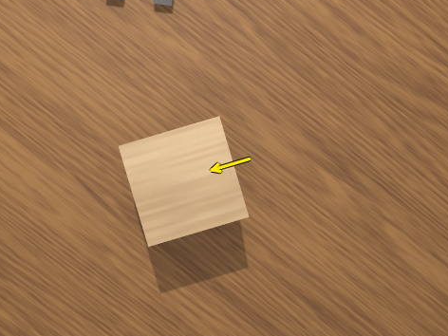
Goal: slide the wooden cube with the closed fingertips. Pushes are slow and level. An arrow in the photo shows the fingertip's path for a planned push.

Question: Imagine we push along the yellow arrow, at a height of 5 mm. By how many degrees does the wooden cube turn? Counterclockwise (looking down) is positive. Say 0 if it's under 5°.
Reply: 0
